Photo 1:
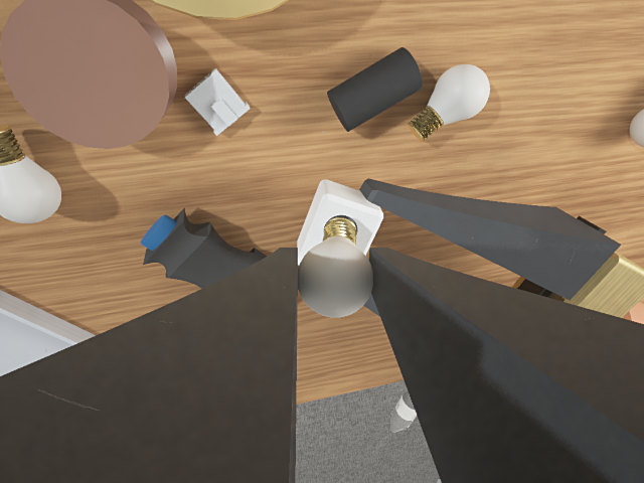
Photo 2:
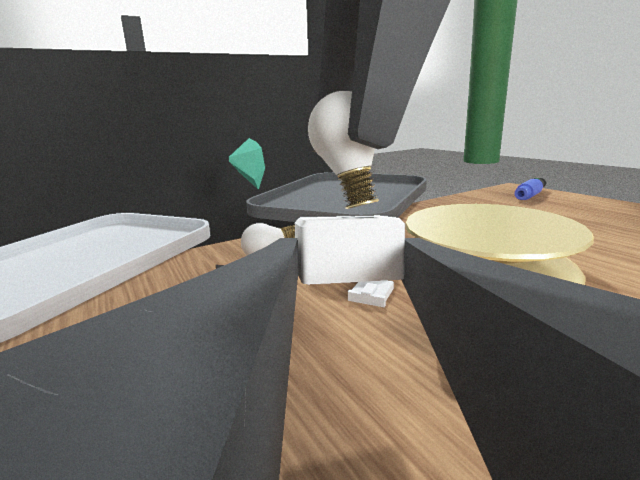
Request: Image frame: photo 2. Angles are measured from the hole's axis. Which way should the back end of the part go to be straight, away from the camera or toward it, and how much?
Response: Toward the camera, 1.8 degrees.
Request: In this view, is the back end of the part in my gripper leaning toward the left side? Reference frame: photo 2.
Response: Yes
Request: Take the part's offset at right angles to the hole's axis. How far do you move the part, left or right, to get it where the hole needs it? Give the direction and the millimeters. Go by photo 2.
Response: 1.4 mm left
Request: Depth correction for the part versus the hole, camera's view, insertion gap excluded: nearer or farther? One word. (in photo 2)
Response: nearer
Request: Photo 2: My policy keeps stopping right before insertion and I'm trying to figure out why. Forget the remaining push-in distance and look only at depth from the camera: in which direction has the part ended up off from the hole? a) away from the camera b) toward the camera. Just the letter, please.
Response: a
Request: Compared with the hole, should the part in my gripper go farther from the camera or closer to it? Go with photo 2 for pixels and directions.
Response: It should go closer to the camera.
